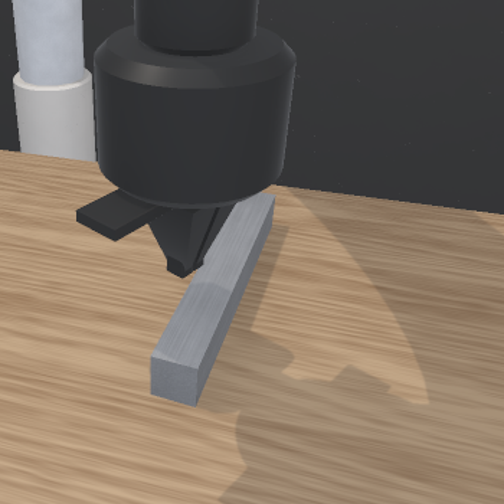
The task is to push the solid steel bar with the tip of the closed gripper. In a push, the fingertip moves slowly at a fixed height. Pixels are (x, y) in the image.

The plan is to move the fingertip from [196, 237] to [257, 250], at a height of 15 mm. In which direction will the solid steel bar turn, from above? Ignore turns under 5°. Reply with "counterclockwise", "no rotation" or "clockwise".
clockwise
